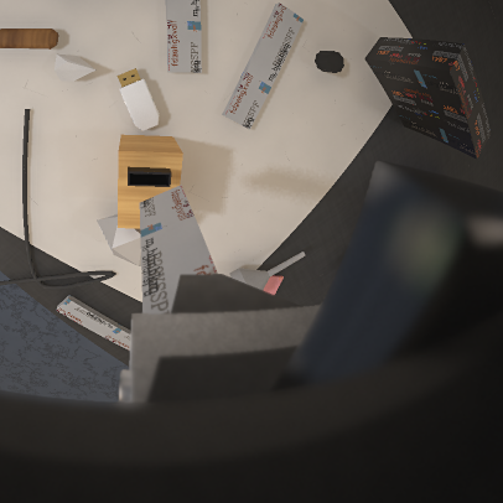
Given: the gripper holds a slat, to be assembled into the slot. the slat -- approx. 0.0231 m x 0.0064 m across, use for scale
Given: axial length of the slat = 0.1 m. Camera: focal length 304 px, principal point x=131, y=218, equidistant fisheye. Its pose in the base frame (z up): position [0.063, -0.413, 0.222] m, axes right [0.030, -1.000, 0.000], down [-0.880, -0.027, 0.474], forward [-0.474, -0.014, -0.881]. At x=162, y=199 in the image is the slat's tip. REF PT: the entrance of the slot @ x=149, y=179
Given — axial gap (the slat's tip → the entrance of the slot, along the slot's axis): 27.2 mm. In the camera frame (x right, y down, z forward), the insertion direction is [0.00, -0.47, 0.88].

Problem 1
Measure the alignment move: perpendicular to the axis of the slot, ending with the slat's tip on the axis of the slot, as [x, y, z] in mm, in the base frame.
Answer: [-0.1, 5.4, 0.0]
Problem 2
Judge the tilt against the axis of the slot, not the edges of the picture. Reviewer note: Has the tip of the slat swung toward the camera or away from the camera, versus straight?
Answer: The tip has swung 3° away from the camera.
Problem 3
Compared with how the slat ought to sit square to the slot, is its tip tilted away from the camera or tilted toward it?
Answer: Away from the camera
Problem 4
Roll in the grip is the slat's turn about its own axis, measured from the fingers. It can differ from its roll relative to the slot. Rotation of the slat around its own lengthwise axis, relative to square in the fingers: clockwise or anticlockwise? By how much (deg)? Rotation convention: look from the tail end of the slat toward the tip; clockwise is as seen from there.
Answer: 27° anticlockwise
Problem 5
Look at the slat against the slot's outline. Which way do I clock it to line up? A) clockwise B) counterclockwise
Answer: A
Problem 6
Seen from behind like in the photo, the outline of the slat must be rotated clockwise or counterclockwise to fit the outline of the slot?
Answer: clockwise
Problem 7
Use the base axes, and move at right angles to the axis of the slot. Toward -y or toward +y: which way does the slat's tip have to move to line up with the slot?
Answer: +y
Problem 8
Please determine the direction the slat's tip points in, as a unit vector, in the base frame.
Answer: [-0.05, -0.01, -1.00]
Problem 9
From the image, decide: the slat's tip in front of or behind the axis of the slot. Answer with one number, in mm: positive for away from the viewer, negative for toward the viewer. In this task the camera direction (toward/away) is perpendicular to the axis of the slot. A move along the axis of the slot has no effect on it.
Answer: 1.2
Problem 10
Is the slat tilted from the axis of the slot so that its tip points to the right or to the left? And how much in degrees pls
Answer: 0°
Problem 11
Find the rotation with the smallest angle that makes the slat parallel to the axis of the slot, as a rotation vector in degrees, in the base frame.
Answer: [1, -3, 0]
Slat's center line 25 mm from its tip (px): x=167, y=220
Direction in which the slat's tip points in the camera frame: [0.01, -0.42, 0.91]
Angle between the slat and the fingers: 3°
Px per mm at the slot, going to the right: 1.7
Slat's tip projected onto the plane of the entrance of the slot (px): x=158, y=179
